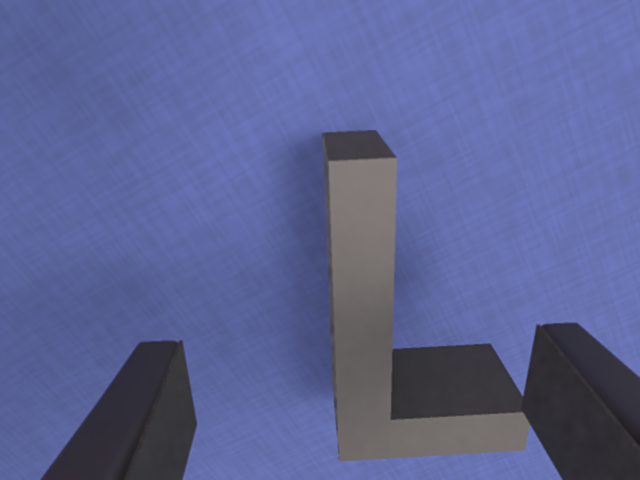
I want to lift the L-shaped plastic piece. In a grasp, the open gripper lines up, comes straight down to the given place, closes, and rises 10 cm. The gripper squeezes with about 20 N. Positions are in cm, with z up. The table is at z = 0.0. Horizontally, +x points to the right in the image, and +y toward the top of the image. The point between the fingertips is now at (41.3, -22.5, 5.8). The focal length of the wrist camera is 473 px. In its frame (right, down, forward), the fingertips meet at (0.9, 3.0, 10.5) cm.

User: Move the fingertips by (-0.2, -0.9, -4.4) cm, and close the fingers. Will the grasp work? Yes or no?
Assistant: Yes

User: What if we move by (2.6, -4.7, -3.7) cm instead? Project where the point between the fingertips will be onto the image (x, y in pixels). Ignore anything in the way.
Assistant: (419, 414)

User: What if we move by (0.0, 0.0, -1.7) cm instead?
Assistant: (352, 330)

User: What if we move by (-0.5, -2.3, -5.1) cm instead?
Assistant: (326, 332)

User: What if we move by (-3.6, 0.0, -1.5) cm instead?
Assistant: (211, 338)

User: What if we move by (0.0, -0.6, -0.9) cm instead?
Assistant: (355, 373)

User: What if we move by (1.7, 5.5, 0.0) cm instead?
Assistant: (466, 125)

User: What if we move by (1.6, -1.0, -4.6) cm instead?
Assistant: (393, 305)

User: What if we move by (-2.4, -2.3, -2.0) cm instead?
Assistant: (263, 398)
